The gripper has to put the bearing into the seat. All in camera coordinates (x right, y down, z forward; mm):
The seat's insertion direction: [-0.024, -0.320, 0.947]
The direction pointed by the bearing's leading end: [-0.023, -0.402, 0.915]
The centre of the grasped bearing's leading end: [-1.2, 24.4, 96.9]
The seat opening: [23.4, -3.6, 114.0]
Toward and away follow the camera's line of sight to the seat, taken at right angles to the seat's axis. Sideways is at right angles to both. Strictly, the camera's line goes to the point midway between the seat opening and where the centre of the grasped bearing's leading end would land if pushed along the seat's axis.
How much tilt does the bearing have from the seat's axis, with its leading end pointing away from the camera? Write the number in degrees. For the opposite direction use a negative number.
-5

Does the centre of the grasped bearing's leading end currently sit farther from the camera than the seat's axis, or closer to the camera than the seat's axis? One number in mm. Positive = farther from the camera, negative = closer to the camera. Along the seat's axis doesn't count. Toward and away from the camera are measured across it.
12.8

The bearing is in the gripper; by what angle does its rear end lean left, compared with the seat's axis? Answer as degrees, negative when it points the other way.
2

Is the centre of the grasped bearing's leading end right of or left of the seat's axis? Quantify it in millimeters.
left, 30.2 mm
